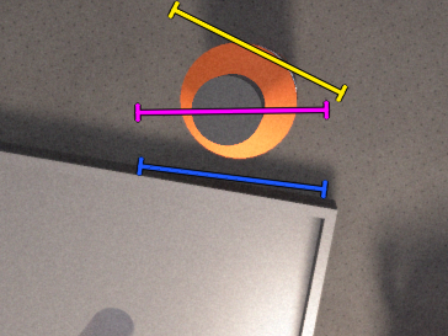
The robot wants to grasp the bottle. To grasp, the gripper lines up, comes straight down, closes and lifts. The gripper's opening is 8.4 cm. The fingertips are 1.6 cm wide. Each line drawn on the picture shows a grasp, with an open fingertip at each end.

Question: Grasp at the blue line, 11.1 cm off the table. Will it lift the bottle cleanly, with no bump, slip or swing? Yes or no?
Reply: No
